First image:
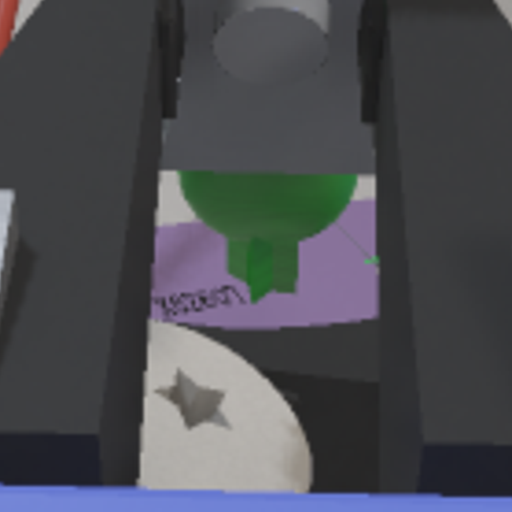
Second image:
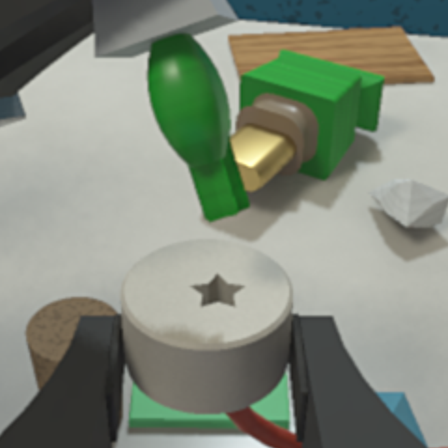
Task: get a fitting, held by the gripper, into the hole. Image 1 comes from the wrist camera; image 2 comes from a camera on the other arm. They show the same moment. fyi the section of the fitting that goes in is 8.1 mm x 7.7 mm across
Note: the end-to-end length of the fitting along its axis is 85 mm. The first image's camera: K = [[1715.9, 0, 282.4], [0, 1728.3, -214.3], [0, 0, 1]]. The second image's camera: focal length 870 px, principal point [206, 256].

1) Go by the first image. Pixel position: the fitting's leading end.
[265, 274]
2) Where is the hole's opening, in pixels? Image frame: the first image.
[195, 401]
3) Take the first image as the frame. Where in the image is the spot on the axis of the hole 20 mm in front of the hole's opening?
[274, 255]
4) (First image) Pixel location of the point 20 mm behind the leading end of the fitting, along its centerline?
[268, 154]
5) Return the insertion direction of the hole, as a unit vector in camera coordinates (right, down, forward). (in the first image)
[-0.43, 0.86, 0.26]
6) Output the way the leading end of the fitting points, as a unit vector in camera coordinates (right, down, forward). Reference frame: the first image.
[-0.02, 0.78, 0.63]
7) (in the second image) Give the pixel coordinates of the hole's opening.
[217, 291]
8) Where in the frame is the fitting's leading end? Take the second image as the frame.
[226, 215]
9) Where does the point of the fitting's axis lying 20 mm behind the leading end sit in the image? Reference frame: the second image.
[189, 96]
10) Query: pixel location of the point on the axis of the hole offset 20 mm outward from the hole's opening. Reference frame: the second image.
[218, 195]
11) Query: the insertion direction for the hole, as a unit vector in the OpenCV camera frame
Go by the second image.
[0.00, 0.80, 0.60]
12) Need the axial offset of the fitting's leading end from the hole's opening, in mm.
16.7
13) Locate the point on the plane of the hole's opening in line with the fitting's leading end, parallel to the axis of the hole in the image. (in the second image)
[225, 294]
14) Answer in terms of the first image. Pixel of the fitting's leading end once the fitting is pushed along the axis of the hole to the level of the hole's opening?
[200, 395]
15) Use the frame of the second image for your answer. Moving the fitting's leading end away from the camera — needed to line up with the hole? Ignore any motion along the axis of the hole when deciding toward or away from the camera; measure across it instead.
yes
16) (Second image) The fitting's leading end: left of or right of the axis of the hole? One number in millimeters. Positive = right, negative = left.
1.3
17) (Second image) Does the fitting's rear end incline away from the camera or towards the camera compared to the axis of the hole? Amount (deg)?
27 degrees away
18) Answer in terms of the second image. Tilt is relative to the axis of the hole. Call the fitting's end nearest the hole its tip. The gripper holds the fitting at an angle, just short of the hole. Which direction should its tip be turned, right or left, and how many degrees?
Left, 18 degrees
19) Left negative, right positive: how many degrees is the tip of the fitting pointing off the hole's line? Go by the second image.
18°
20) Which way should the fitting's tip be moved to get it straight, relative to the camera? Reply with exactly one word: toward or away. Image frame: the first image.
toward
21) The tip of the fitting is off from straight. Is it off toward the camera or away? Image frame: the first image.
away
